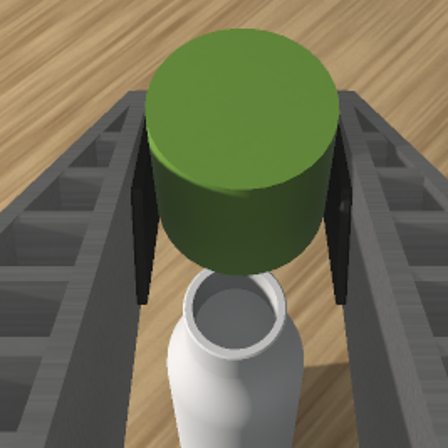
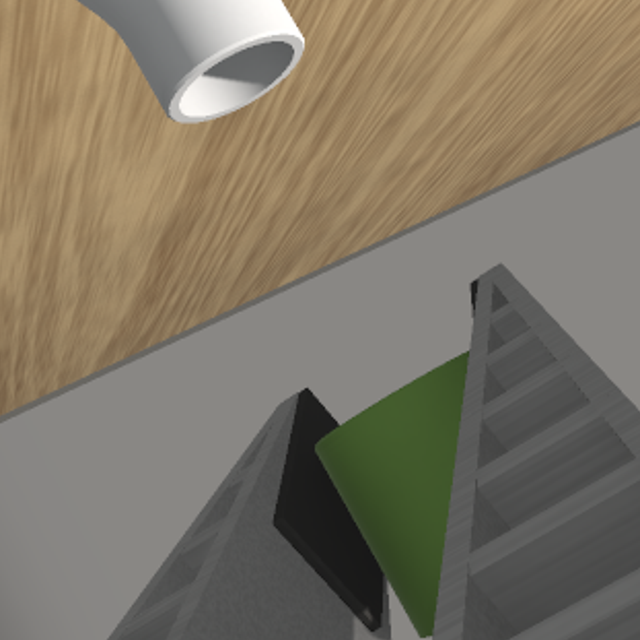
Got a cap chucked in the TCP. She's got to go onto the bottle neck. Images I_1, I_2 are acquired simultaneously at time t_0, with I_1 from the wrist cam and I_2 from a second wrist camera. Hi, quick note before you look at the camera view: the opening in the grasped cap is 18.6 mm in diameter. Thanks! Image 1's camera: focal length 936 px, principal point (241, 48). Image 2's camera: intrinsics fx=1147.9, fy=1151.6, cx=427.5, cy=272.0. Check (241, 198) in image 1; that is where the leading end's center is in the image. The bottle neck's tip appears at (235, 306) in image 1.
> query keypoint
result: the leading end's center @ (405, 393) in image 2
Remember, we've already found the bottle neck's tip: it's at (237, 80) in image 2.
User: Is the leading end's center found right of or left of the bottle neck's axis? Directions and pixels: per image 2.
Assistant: left
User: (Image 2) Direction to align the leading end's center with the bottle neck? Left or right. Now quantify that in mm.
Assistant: right, 1.4 mm
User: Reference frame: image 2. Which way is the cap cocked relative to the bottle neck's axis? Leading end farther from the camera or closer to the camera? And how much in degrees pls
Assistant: 0°
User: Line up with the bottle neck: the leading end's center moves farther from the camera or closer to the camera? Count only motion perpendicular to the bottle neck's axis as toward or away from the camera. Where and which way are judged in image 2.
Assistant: farther
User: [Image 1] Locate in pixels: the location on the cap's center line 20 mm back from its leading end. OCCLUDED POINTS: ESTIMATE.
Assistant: (242, 113)
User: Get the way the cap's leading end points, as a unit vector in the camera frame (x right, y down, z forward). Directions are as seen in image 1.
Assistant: [0.00, 0.61, 0.79]
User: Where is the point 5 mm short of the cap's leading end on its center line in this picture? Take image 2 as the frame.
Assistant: (428, 434)
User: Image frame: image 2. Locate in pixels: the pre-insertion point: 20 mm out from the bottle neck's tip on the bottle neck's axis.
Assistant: (326, 232)
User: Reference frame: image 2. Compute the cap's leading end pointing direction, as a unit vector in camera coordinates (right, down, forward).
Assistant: [-0.50, -0.85, 0.14]
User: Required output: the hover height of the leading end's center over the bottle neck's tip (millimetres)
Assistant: 39.6 mm
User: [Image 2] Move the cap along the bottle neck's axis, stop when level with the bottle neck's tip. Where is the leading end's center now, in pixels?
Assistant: (225, 83)
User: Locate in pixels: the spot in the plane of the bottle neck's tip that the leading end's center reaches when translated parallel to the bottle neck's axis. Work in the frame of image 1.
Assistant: (241, 314)
